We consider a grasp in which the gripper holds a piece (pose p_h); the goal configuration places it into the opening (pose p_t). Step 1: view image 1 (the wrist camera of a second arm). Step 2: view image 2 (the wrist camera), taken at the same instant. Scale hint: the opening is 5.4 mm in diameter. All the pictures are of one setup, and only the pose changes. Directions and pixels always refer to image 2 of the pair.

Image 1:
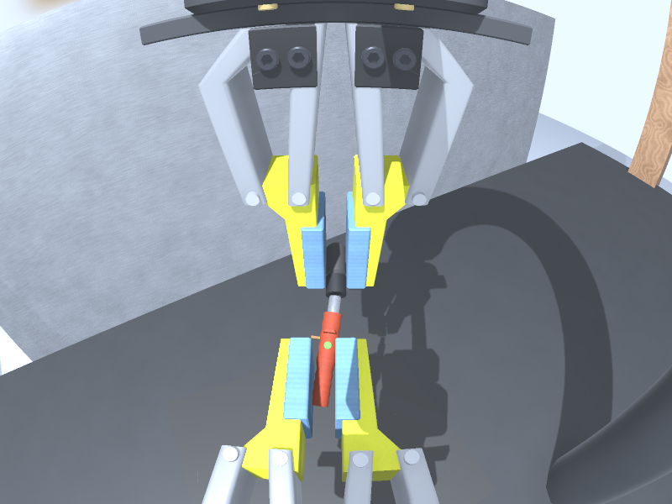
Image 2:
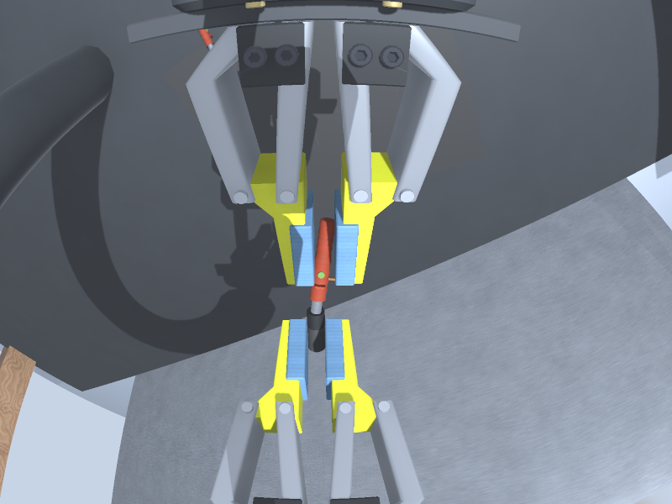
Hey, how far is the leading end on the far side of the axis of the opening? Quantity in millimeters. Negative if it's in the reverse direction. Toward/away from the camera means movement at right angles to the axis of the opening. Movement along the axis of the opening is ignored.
-4

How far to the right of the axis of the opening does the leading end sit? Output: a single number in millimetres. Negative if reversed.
0

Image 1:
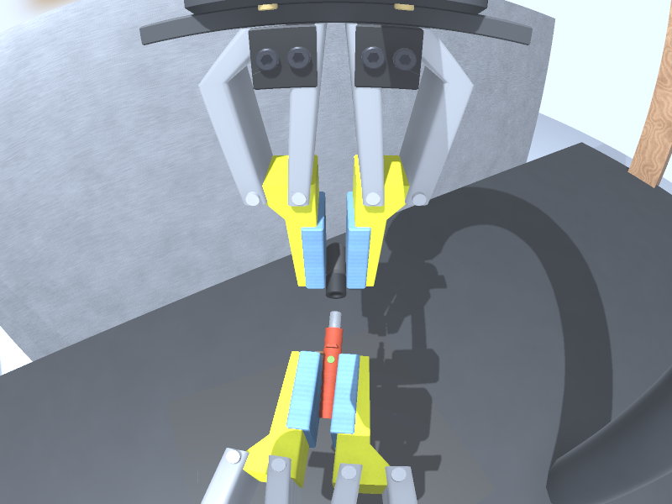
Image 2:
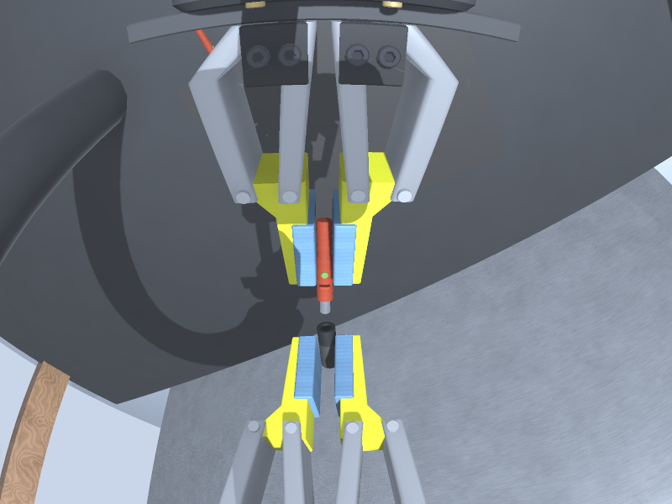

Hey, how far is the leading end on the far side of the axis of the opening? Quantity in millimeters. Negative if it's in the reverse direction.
3

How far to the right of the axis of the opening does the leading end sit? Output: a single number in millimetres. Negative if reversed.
0

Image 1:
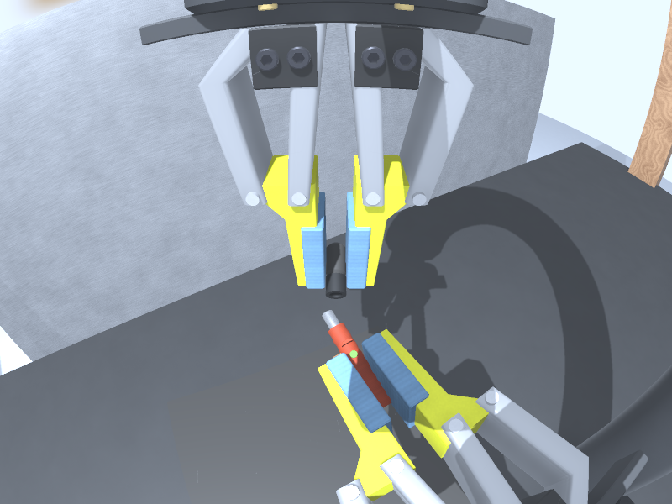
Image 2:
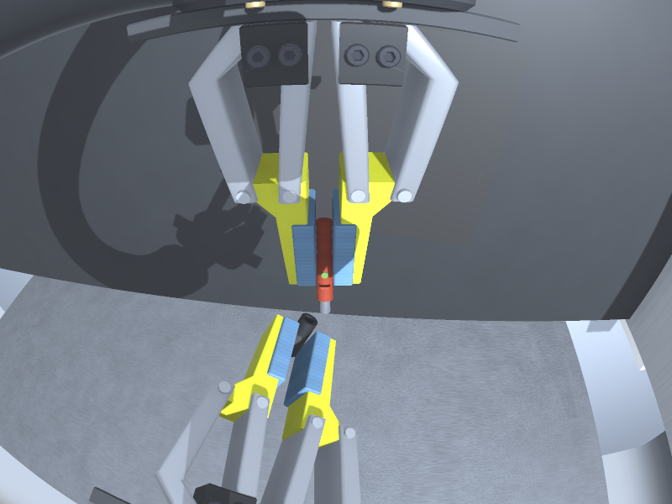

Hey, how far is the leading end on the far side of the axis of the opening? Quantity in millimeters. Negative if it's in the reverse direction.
-1

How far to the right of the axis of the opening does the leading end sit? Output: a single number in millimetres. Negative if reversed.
4

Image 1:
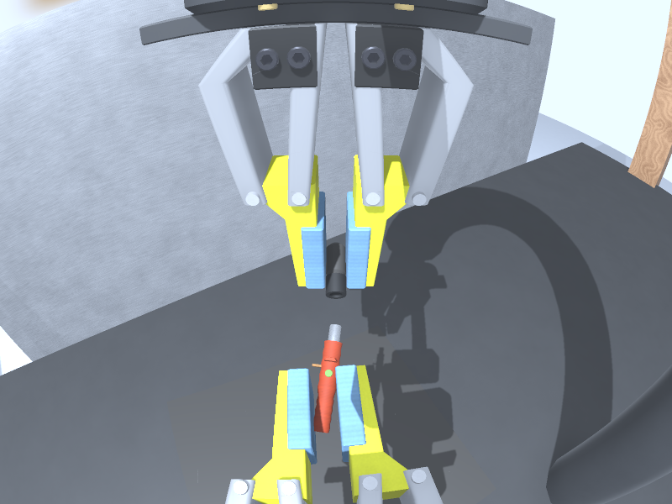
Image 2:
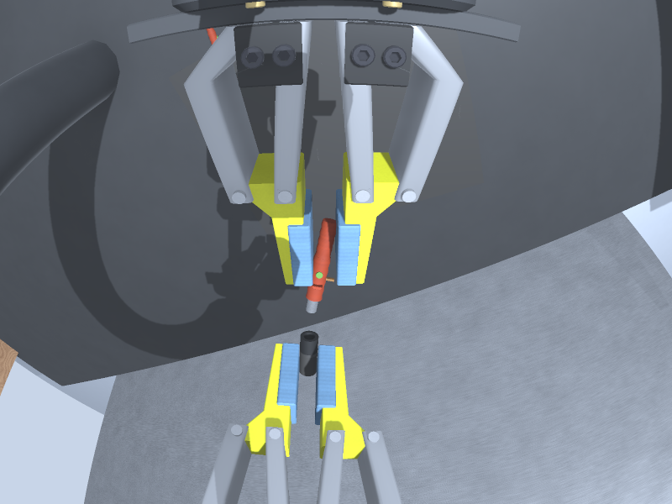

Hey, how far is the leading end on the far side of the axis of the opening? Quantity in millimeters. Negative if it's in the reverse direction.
3

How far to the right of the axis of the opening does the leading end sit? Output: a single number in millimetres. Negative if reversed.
0
